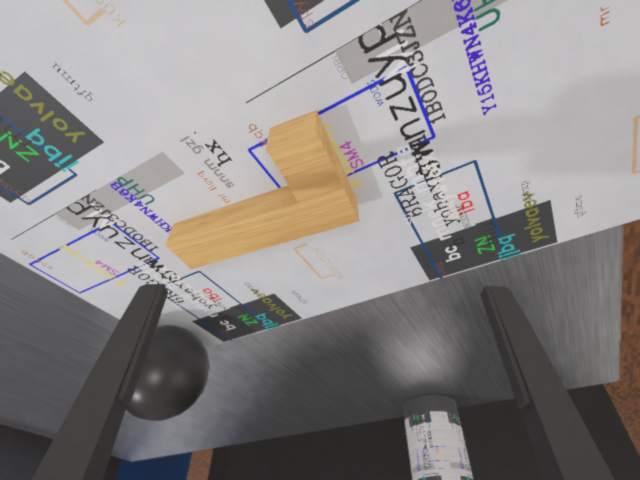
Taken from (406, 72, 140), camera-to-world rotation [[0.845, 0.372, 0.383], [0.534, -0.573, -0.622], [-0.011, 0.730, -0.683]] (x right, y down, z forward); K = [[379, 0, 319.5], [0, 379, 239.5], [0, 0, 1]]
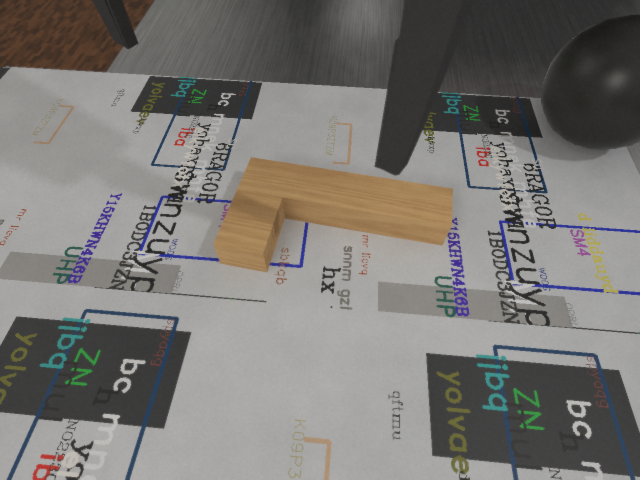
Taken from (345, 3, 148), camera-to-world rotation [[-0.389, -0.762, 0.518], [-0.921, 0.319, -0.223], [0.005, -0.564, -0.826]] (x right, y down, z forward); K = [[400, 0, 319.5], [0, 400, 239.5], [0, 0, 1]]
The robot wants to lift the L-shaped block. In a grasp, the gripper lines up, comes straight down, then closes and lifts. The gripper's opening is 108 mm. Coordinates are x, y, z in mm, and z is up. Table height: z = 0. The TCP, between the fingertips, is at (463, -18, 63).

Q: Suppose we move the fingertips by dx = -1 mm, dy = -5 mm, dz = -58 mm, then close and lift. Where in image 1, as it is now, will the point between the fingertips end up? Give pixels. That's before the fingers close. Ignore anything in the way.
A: (316, 189)

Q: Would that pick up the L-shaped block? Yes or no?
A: Yes

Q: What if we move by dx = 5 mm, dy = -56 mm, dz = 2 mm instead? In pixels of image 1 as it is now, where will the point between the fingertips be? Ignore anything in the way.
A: (264, 359)

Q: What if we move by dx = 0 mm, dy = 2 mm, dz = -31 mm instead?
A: (326, 222)
